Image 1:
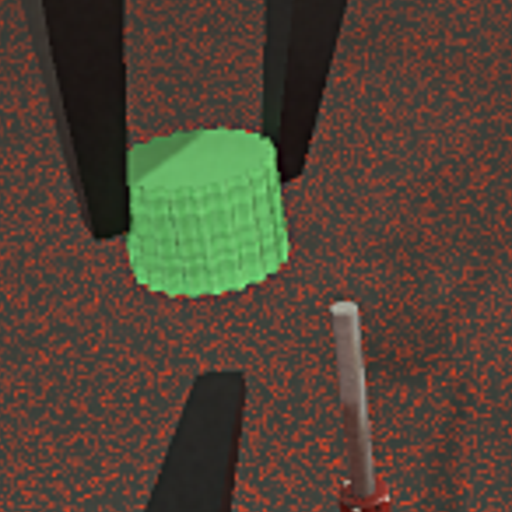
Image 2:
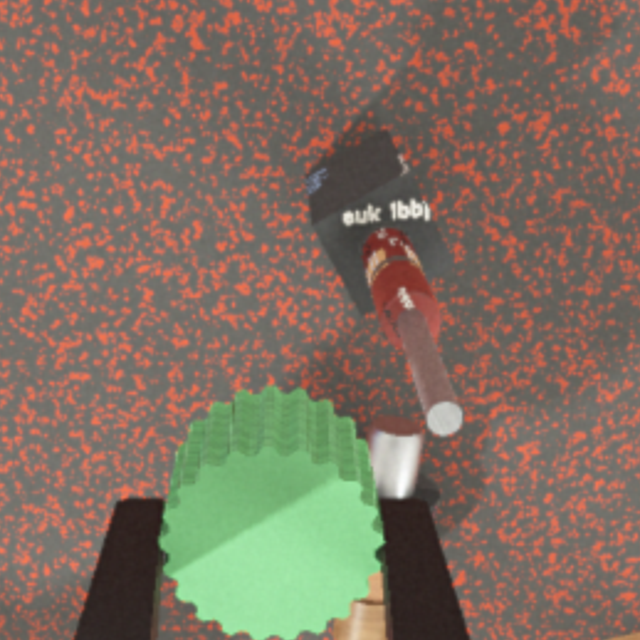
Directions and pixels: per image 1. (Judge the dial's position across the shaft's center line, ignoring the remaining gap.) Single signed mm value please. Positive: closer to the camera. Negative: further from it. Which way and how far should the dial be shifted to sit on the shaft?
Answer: -14
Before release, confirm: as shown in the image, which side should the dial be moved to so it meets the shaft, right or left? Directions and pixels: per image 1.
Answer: Right
